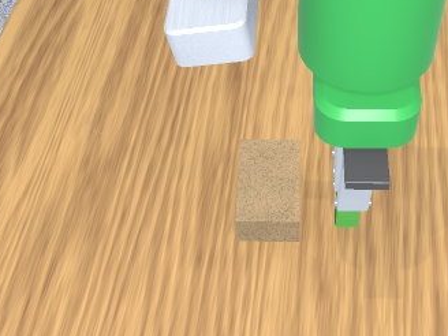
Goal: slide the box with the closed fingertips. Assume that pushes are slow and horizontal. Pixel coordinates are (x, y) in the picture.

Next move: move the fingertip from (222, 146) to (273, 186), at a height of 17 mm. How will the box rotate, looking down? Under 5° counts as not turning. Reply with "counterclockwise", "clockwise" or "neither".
clockwise
